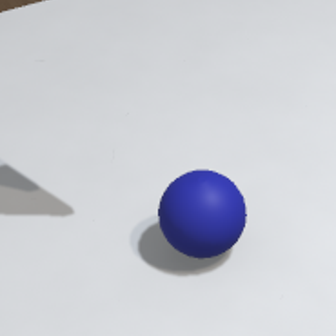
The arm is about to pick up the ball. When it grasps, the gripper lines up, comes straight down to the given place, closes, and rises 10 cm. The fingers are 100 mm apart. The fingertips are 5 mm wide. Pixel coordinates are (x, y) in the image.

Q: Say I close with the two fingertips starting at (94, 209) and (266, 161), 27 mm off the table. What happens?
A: A finger catches its edge, and pushes it aside.
